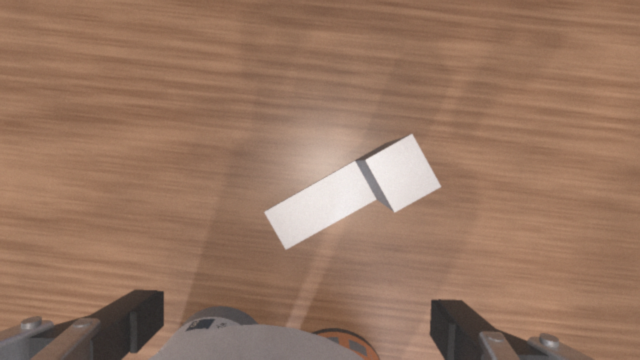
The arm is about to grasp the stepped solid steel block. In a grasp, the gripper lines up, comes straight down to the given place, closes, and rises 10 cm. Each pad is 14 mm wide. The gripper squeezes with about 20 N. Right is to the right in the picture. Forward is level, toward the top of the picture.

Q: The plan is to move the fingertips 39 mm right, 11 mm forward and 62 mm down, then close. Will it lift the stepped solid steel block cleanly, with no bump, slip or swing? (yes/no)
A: no

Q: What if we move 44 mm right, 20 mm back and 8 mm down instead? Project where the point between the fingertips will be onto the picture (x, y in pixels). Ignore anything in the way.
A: [405, 351]

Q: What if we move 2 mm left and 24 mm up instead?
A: [283, 348]

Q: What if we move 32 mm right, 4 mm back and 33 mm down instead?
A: [368, 289]

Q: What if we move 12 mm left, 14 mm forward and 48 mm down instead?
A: [281, 244]

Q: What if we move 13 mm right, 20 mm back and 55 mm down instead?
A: [328, 301]

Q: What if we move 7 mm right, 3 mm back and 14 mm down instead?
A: [316, 303]

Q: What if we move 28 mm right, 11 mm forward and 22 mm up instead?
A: [379, 311]

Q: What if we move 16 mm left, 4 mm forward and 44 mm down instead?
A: [274, 265]
